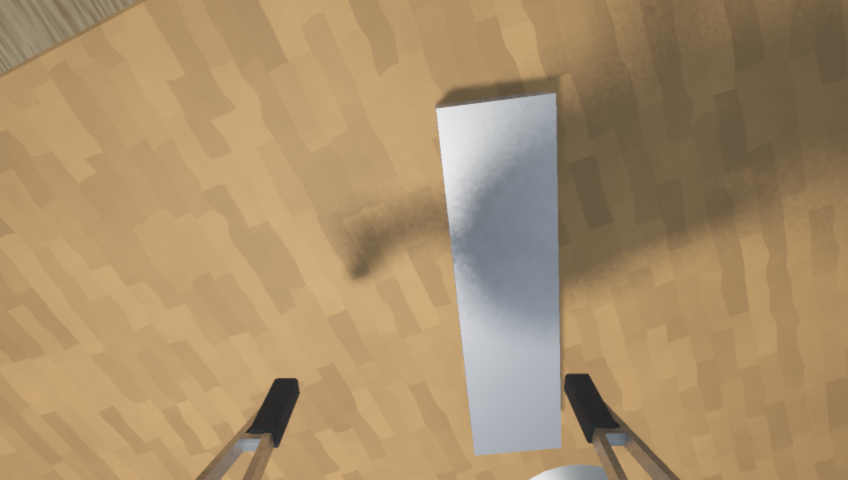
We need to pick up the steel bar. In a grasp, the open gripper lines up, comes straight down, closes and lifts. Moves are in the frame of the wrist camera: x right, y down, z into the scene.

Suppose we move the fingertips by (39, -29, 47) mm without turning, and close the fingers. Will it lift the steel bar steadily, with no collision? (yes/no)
yes

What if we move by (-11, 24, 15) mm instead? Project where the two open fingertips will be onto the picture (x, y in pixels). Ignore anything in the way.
(283, 434) and (523, 430)

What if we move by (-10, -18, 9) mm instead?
(279, 328) and (529, 324)
